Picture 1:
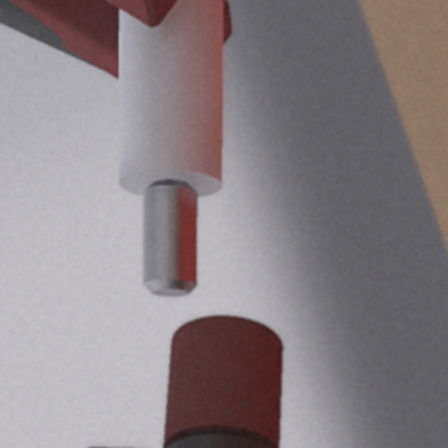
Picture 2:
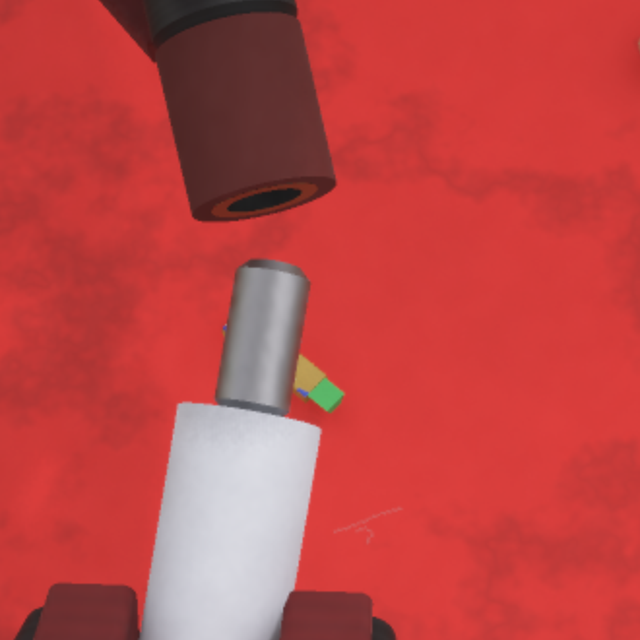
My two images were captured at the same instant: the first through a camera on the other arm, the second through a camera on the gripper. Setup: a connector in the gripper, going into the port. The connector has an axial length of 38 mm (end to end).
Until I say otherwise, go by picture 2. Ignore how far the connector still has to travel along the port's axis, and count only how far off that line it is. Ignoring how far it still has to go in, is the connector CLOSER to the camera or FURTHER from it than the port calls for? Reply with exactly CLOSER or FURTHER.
CLOSER
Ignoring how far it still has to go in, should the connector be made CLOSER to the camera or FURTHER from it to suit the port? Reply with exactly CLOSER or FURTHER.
FURTHER
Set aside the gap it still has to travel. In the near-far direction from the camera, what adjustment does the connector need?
Move it farther from the camera.
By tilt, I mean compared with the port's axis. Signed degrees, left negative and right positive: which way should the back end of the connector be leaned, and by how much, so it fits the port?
+23°
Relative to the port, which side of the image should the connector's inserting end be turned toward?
Left
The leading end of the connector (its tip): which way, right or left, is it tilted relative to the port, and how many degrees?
Right, 23°
